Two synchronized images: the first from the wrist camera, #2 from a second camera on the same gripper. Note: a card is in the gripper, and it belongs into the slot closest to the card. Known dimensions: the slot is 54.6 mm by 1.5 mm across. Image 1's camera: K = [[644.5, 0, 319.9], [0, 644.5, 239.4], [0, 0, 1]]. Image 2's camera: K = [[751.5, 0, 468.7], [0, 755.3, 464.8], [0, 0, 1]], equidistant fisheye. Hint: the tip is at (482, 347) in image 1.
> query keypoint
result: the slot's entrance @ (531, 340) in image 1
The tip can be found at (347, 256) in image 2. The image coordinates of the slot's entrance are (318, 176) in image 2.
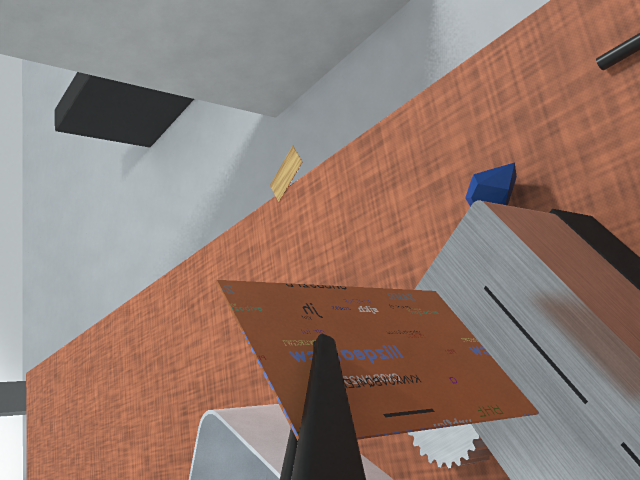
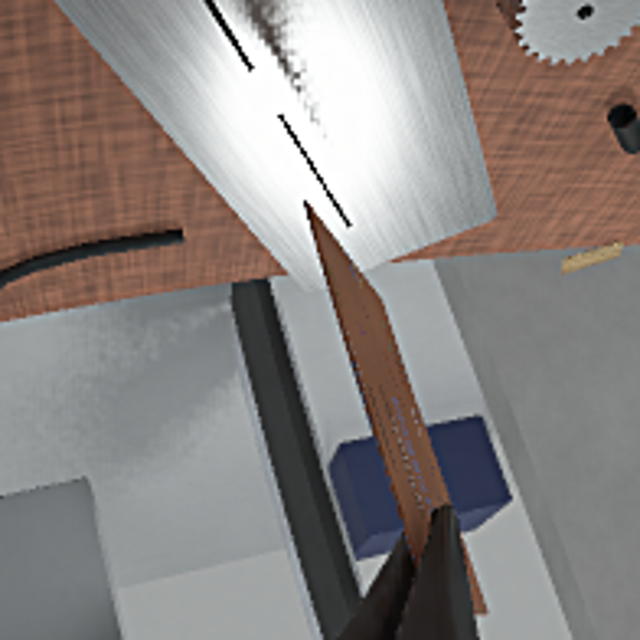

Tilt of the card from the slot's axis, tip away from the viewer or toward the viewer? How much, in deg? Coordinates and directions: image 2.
0°
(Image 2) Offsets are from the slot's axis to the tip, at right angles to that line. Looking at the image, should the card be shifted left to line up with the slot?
Yes
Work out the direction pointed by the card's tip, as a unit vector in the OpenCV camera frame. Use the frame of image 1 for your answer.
[0.79, 0.08, 0.61]
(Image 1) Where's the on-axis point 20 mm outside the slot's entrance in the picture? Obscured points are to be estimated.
(495, 341)
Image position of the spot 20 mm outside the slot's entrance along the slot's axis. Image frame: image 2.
(337, 237)
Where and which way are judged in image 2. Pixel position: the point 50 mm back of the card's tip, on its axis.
(410, 451)
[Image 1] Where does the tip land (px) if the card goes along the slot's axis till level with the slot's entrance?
(532, 345)
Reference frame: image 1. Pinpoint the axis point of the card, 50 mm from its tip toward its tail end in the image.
(365, 350)
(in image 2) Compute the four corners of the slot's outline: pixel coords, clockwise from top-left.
(277, 116), (283, 113), (351, 224), (346, 227)
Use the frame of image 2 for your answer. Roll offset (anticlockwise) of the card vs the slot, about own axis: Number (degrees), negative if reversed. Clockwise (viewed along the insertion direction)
2
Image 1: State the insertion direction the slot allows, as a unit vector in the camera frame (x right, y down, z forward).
[0.79, 0.08, 0.61]
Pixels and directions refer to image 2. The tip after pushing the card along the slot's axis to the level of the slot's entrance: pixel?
(320, 171)
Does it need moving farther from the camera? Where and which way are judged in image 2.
Yes.
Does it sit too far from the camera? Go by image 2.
No.
